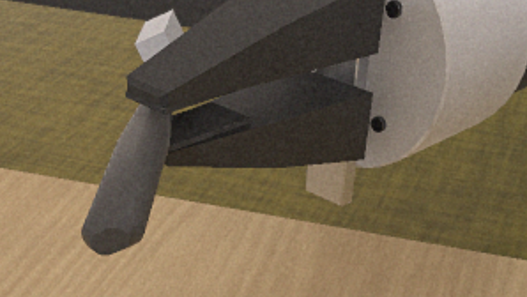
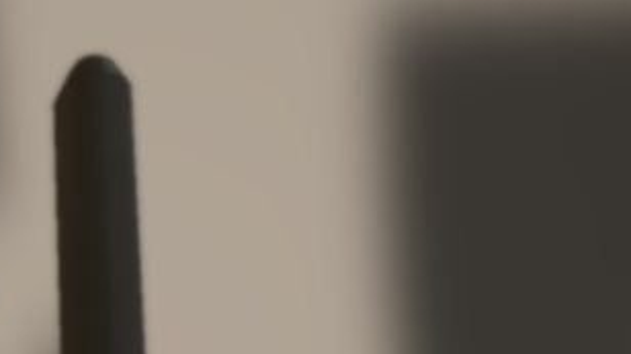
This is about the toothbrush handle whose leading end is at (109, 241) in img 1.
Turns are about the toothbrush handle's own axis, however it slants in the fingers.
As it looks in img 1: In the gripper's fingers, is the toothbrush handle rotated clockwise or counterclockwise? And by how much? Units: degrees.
26° counterclockwise

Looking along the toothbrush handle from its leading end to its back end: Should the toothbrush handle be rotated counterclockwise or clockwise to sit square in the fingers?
Clockwise
